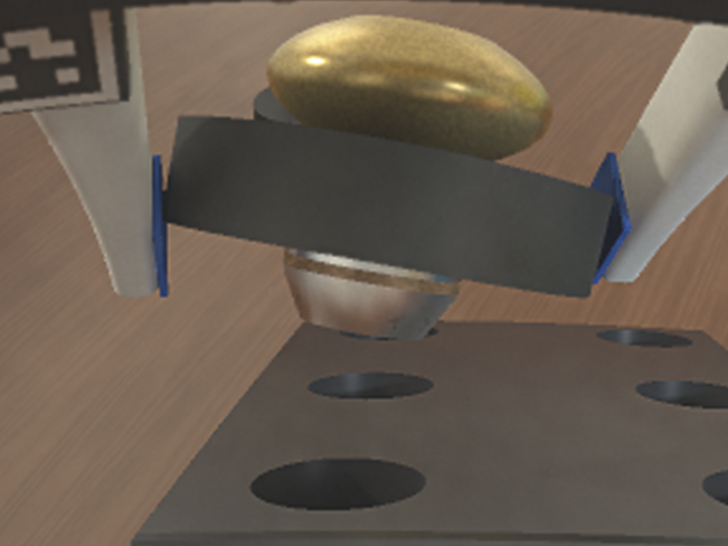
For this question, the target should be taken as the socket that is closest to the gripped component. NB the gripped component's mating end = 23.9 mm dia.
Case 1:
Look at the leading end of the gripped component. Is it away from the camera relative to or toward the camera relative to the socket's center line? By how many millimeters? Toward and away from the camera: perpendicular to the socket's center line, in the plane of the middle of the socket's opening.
away, 1.0 mm

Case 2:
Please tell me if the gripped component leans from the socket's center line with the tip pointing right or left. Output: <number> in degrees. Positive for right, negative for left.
-11.4

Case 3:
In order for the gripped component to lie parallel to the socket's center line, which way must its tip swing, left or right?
right

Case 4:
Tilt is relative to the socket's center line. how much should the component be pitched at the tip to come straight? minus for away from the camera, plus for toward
-1.9°

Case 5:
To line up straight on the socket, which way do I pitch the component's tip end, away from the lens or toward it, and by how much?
Away from the lens, 1.9°

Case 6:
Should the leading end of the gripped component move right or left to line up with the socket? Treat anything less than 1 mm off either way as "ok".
left

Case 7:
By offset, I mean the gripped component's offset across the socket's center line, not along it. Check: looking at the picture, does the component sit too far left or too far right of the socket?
Too far right

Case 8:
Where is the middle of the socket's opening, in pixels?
[338, 482]

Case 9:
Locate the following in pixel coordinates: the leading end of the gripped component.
[361, 326]

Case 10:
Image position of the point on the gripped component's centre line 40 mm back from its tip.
[421, 40]

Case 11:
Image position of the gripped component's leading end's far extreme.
[359, 318]

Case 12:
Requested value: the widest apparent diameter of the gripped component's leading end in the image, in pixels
125 px

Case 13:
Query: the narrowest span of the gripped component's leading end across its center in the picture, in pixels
15 px

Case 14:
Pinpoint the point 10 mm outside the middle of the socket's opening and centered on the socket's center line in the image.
[336, 413]

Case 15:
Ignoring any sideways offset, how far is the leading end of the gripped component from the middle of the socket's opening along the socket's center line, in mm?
22.0 mm

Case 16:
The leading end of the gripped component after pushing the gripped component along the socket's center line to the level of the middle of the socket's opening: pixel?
[362, 479]

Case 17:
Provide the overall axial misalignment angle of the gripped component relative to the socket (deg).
11.5°
